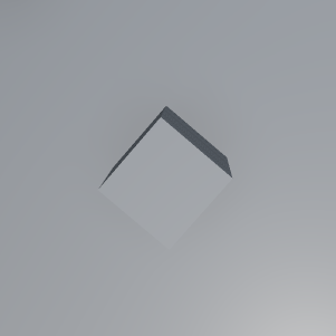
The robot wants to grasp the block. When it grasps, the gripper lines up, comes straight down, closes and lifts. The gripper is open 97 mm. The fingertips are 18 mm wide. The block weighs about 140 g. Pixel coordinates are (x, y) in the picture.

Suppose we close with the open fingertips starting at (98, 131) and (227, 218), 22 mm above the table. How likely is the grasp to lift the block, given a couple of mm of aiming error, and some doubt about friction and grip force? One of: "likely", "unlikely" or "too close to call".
likely
